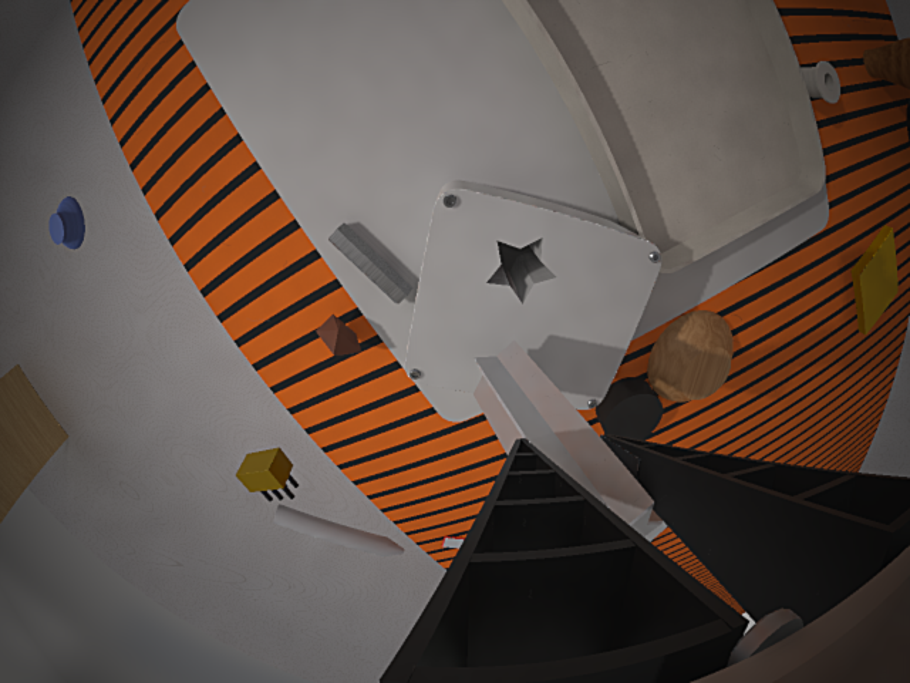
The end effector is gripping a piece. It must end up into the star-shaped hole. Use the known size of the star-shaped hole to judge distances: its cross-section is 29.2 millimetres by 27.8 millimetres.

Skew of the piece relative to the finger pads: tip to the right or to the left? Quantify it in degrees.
16° left
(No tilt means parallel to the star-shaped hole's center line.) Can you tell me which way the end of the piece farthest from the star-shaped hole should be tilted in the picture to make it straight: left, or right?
Left
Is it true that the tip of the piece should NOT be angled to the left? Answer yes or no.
yes
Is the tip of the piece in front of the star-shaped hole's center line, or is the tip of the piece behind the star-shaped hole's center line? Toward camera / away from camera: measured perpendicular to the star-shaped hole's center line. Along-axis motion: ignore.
Behind
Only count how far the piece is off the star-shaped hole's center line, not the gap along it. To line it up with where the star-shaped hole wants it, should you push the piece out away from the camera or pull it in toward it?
Pull in
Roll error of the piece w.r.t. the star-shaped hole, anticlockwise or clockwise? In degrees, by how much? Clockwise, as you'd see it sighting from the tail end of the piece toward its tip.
12° anticlockwise
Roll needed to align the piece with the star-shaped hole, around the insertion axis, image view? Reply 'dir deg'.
cw 12
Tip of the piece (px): (500, 371)
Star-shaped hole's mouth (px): (521, 269)
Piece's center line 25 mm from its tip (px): (526, 406)
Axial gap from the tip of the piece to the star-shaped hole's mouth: 14.3 mm
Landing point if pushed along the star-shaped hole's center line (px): (497, 353)
